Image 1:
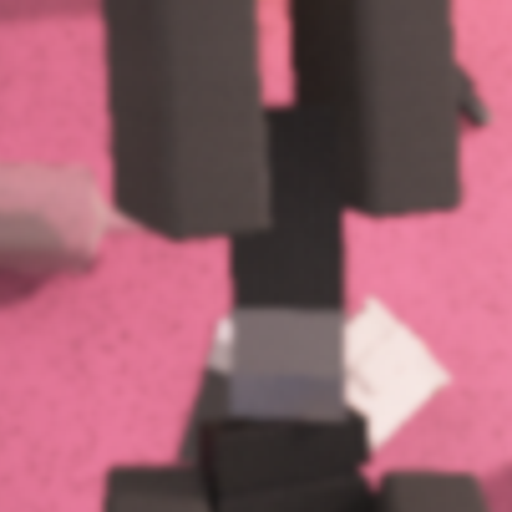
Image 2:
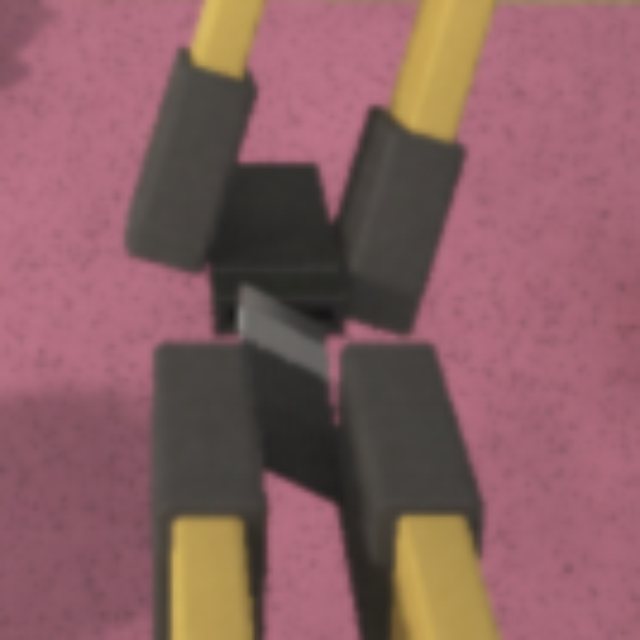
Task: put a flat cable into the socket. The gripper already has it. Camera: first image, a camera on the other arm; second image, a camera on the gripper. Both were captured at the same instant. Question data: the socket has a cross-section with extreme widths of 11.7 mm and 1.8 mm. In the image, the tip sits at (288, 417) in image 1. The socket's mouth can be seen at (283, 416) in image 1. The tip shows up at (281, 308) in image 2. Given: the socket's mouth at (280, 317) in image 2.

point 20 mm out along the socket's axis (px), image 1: (272, 203)
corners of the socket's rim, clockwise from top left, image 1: (220, 423), (337, 405), (344, 410), (227, 428)
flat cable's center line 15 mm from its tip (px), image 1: (287, 255)
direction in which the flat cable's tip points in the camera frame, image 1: [0.01, 1.00, 0.02]
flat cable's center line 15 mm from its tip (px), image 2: (288, 391)
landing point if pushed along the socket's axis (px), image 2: (281, 306)
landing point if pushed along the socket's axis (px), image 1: (288, 421)

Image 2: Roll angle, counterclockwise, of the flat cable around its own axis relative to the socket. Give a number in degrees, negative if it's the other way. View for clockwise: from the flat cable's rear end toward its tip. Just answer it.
-29

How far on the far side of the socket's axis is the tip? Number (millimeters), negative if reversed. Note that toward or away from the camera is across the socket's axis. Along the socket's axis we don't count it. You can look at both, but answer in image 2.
-1.5

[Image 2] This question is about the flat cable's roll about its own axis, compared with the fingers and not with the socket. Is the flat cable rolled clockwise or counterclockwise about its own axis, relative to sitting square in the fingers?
clockwise

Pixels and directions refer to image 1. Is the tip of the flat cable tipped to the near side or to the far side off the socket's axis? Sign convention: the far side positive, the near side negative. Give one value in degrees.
-1
